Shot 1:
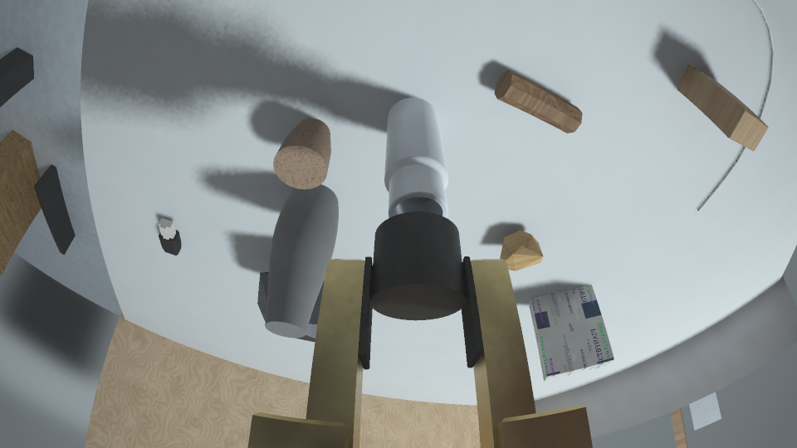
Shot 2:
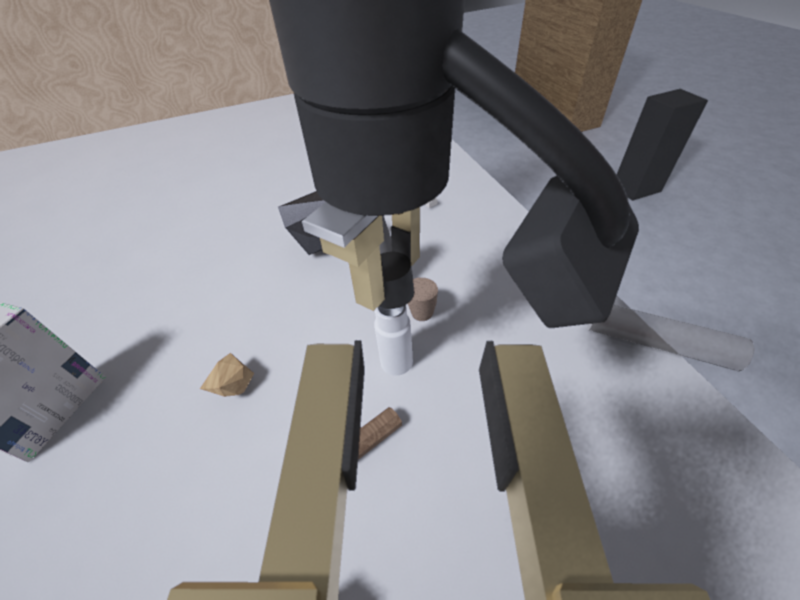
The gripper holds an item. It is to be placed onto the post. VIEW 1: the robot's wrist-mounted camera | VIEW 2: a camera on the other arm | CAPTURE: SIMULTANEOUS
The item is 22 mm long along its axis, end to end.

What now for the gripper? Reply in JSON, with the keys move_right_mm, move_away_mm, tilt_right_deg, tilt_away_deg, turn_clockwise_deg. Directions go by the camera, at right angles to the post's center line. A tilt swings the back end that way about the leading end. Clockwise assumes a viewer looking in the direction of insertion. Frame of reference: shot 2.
{"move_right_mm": -2.7, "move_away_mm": 0.8, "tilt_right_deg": 3, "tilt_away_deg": -3, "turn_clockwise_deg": 0}
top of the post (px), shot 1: [418, 214]
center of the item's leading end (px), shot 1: [417, 237]
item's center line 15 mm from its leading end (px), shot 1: [417, 280]
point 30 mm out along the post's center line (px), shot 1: [422, 292]
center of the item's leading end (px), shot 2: [393, 293]
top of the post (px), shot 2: [390, 306]
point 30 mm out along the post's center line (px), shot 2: [386, 272]
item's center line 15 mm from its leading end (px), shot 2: [390, 275]
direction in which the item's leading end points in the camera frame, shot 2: [0.11, 0.70, 0.70]
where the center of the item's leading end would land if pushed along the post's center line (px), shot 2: [394, 306]
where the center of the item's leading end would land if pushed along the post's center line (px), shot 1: [415, 209]
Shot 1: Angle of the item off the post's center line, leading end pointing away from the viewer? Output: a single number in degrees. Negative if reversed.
-4
